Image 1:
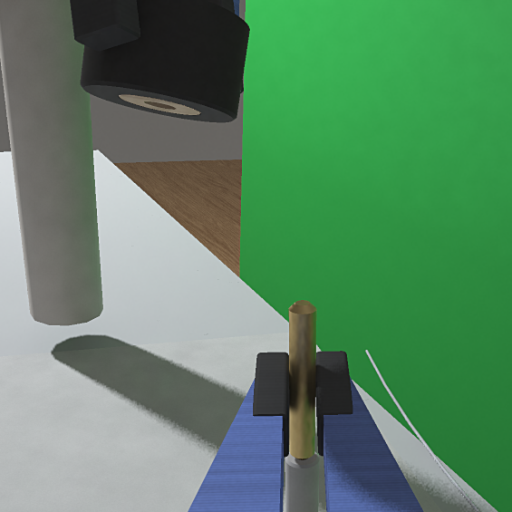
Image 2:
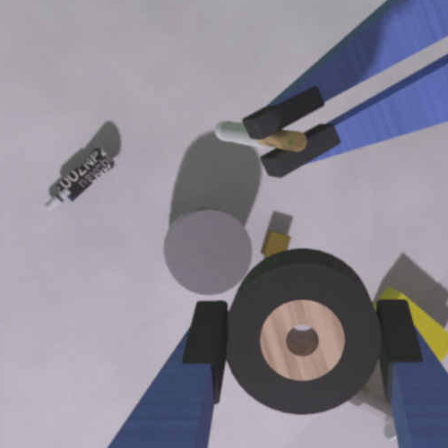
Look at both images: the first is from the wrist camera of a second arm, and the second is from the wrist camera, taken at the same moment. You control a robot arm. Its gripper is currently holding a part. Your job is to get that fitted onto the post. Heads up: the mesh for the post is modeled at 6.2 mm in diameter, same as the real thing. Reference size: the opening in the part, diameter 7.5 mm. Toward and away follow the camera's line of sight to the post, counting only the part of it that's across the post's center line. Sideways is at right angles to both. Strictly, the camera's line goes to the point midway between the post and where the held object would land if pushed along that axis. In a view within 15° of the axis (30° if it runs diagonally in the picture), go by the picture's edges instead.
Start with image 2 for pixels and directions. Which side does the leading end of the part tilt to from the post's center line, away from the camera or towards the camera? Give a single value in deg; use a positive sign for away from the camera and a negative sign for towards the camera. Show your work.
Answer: Leading end at (302, 316)
20 mm back along its center line: (302, 339)
If it were straight, that would be at (329, 341)
The difference has a component of 22.6 px towards the camera
At about 3.94 px/mm, that's 22.6 / 3.94 = 5.7 mm
Its back end leans asin(5.7 / 20) = 17° that way, so its leading end points away from the camera
So: 17
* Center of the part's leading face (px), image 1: (160, 105)
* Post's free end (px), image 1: (302, 302)
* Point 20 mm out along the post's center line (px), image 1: (302, 213)
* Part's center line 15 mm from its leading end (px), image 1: (169, 39)
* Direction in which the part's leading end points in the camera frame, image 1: [-0.17, 0.98, 0.14]
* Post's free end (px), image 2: (298, 141)
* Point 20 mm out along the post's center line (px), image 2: (320, 144)
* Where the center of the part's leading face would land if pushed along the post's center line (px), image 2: (264, 280)
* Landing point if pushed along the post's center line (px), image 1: (172, 261)
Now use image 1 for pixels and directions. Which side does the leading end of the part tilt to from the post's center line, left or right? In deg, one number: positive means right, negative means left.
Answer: -11
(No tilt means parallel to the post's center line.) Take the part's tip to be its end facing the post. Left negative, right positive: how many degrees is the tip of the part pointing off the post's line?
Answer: -11°
